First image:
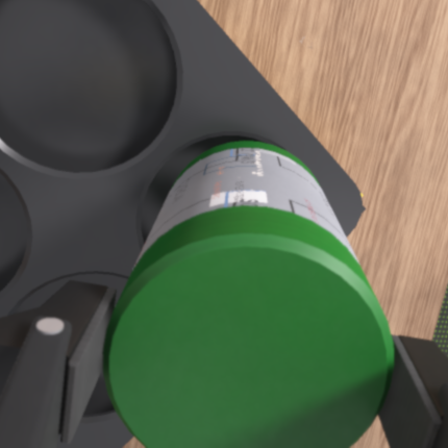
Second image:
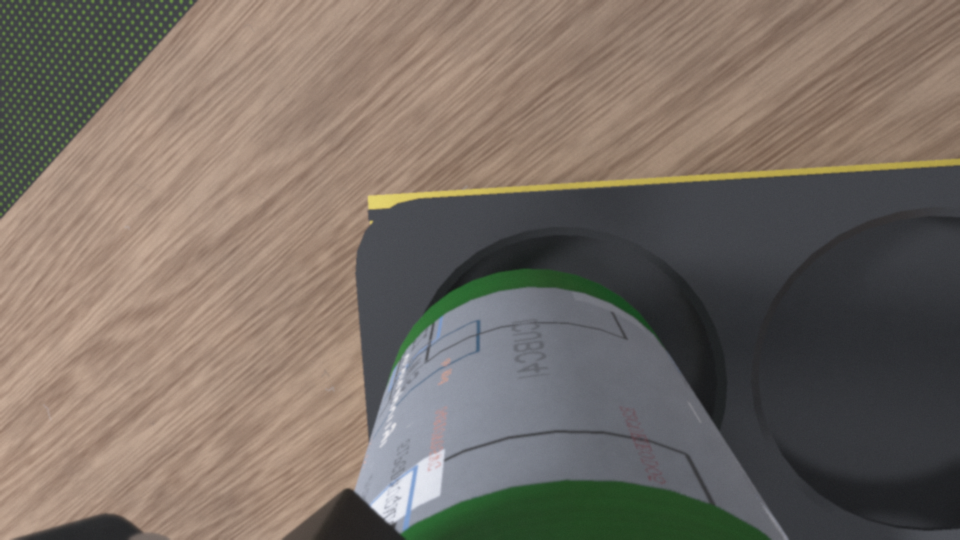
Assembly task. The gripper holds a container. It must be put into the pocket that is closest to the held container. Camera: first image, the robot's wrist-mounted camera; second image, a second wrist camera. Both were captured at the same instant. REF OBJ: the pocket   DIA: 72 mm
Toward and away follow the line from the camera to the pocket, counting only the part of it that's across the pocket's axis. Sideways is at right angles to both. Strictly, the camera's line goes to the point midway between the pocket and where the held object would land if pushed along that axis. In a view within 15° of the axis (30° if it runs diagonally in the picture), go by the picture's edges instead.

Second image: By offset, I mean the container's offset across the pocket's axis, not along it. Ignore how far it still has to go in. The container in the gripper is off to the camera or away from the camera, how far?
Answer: Away from the camera, 2.4 mm.

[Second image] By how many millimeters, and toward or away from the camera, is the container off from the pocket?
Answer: 2.4 mm away from the camera.

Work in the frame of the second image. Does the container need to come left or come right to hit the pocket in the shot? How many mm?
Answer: Right, 6.4 mm

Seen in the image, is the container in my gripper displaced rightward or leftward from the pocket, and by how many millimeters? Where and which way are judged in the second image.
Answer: Leftward, 6.4 mm

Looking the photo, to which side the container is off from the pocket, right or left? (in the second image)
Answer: Left

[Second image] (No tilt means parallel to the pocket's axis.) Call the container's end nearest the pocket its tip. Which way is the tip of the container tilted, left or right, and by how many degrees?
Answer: Left, 11 degrees

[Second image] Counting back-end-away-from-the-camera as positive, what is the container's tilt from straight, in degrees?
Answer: 8 degrees

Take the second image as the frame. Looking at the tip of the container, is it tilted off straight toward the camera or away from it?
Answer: Toward
